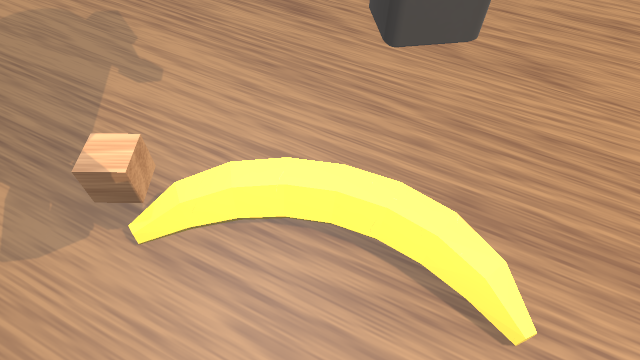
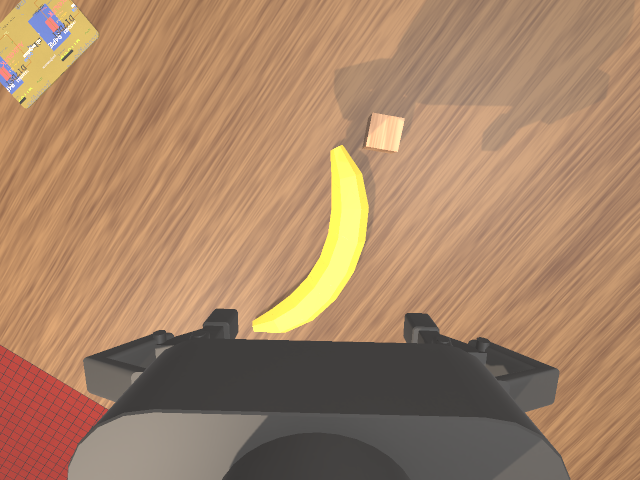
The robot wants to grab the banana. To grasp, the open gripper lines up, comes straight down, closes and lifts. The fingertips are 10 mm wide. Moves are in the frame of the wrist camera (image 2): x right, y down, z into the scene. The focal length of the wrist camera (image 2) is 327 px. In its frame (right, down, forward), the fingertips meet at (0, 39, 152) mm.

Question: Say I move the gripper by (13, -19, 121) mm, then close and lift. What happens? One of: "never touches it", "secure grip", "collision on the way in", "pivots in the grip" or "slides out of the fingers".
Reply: secure grip

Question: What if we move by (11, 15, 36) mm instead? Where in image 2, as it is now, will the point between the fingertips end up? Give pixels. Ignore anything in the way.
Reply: (339, 333)

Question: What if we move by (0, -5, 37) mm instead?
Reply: (320, 298)
